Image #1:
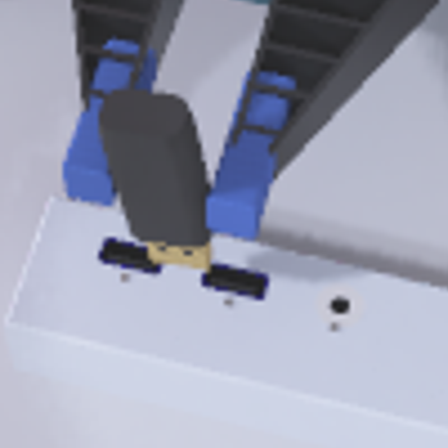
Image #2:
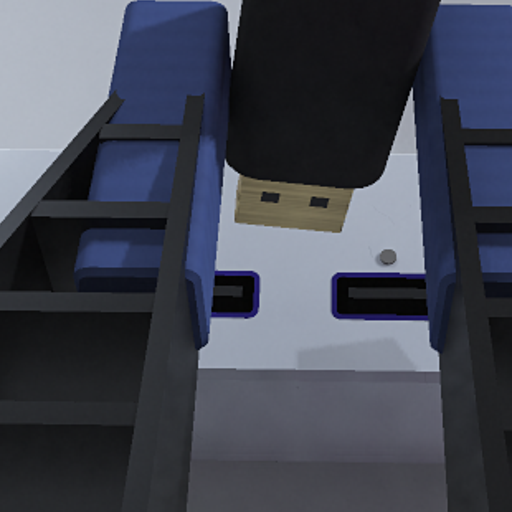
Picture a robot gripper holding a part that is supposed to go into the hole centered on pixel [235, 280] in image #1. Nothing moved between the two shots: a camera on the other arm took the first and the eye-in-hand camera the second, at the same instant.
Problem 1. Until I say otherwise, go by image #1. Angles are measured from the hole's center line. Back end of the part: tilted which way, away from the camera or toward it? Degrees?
Away from the camera, 3°
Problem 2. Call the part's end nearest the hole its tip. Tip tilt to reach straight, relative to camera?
3° away from the camera.
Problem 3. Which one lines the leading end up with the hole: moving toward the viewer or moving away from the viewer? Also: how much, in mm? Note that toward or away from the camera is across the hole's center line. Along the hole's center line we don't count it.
Away, 1.0 mm
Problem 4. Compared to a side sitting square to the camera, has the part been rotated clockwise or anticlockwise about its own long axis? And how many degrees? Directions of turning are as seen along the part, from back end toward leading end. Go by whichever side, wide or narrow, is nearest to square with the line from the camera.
Clockwise, 28°
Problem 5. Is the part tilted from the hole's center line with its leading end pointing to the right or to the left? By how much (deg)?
Right, 8°
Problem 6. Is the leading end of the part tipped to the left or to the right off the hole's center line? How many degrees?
Right, 8°
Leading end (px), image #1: (182, 256)
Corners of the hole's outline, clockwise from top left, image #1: (209, 263), (267, 277), (261, 298), (202, 284)
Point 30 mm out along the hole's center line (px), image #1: (239, 206)
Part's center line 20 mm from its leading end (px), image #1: (167, 201)
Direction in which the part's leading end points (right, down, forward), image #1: [0.12, 0.46, 0.88]
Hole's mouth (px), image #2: (200, 293)
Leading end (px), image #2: (288, 212)
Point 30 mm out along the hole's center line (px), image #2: (179, 130)
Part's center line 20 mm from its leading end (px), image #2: (315, 97)
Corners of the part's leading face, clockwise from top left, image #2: (236, 190), (341, 201), (341, 234), (233, 224)
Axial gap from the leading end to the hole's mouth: 11.6 mm
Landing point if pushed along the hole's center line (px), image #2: (289, 269)
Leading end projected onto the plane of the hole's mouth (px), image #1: (182, 283)
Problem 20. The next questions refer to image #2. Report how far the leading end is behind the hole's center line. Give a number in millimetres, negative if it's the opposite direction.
2.3
